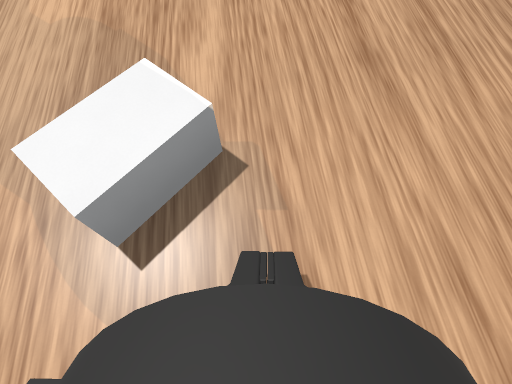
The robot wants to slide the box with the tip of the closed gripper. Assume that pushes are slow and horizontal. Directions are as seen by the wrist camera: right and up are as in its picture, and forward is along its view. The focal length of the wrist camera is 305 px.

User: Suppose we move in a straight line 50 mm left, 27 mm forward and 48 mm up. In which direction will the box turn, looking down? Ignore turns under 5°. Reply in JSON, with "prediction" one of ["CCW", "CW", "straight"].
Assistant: {"prediction": "CCW"}
